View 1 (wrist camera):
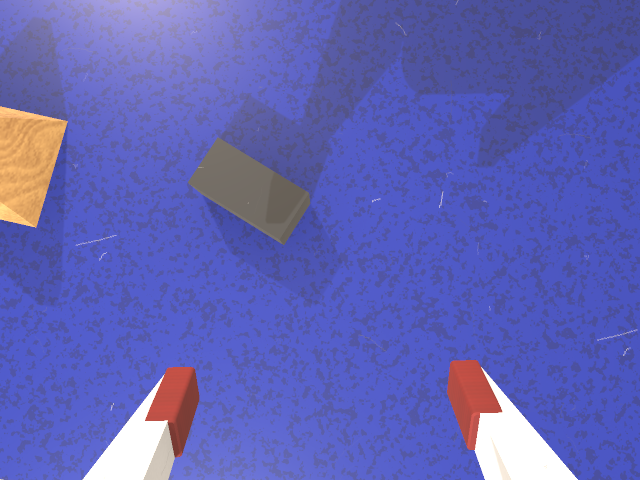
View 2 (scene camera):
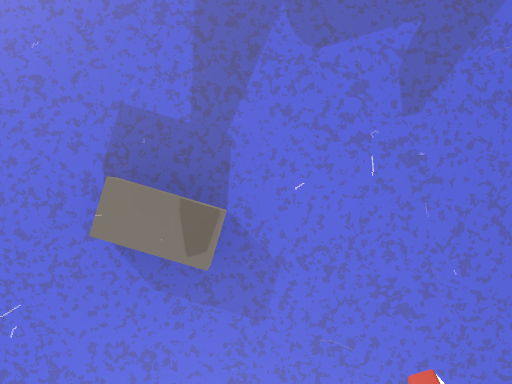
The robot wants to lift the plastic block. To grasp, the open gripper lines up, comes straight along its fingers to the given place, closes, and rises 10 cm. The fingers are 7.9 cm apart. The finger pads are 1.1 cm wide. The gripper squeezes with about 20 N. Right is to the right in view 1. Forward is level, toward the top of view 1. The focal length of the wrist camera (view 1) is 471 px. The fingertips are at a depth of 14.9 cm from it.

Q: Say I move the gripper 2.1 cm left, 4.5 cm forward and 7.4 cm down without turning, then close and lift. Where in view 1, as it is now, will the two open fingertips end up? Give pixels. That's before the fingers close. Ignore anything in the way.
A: [197, 258] and [360, 254]

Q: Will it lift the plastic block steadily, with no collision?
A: No

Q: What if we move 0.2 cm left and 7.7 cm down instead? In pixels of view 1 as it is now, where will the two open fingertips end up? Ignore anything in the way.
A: [235, 352] and [400, 348]

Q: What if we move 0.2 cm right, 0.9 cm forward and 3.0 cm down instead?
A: [222, 344] and [430, 339]
